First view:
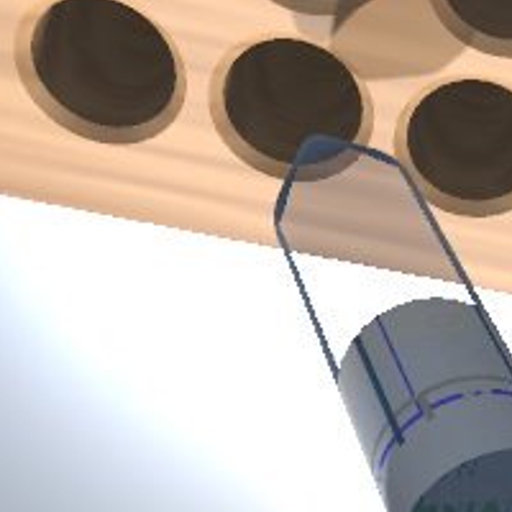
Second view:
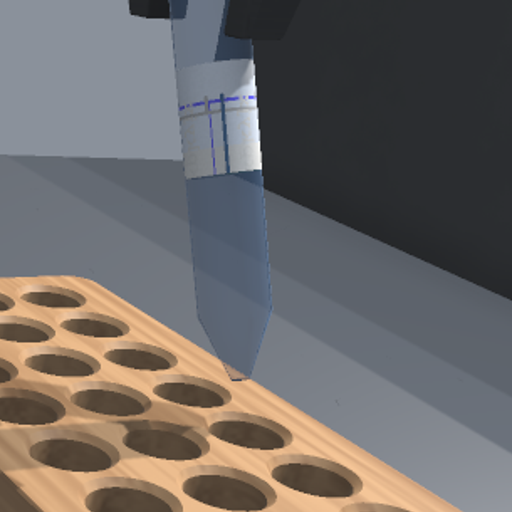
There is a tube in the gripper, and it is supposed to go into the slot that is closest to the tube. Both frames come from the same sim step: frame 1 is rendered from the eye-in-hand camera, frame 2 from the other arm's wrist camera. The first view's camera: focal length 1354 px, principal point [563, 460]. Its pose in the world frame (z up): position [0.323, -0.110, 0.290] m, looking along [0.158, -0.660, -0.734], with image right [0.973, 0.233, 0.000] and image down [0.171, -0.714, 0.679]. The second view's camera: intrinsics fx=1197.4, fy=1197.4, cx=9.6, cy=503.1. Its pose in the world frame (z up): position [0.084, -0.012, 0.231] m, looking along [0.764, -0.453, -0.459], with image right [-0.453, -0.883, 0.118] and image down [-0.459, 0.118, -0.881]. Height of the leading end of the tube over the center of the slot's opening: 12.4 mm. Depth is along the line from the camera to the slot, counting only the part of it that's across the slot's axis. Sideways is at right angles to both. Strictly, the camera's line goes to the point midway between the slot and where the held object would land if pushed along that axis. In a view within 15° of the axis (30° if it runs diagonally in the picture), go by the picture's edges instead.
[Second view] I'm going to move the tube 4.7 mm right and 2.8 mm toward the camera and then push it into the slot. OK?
No. Tilt the tube's tail end 17° right and 12° toward the camera, pivoting on its tip. Then make that move, and guide it straight in.
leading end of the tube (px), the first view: [317, 150]
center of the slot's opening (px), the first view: [291, 109]
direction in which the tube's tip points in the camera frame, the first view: [-0.35, -0.63, 0.69]
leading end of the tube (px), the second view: [240, 379]
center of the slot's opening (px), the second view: [247, 429]
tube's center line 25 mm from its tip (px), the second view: [232, 283]
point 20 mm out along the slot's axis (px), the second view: [263, 359]
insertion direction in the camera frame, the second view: [-0.12, 0.88, 0.46]
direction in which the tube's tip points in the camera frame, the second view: [0.12, 0.97, 0.21]
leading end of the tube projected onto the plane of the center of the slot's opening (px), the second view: [230, 422]
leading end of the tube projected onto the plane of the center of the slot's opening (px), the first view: [328, 107]
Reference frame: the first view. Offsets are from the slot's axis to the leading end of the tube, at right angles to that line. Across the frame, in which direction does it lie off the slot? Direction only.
right
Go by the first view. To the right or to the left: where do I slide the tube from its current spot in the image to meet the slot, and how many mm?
To the left, 5.0 mm
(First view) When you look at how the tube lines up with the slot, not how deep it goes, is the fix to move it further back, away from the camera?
Yes
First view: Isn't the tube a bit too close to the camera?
Yes
